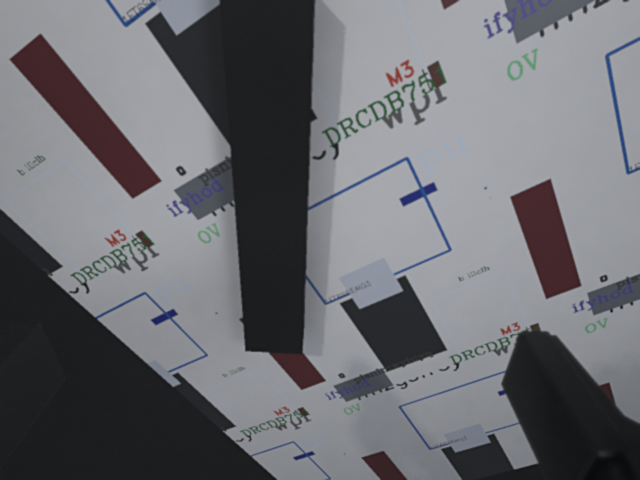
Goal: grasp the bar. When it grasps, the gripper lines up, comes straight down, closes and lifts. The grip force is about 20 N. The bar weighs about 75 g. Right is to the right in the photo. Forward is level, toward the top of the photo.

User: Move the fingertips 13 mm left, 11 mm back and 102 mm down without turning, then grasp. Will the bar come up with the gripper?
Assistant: Yes.

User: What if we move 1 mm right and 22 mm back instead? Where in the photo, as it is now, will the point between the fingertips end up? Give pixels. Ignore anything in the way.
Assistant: (289, 414)

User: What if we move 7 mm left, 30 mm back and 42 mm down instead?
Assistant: (278, 324)

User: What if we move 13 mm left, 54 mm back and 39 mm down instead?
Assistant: (264, 377)

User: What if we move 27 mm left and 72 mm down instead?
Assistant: (232, 214)

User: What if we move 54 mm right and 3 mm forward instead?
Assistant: (517, 347)

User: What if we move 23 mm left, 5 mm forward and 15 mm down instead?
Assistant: (195, 295)

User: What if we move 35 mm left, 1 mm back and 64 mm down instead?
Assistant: (205, 225)

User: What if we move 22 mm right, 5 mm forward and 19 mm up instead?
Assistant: (391, 417)
